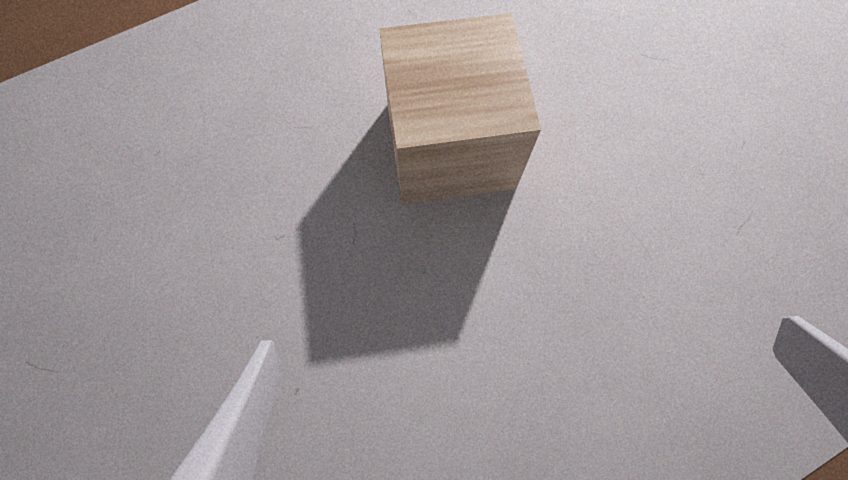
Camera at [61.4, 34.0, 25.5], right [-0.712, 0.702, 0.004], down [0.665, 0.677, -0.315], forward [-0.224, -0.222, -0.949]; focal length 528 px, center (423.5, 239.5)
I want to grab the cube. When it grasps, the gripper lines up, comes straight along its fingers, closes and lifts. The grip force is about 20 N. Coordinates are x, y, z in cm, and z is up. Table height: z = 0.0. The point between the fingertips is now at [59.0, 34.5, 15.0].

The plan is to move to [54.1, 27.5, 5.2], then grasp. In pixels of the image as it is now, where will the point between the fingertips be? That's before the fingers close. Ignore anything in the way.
[438, 172]

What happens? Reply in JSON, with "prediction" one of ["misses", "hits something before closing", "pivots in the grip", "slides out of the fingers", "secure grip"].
{"prediction": "misses"}
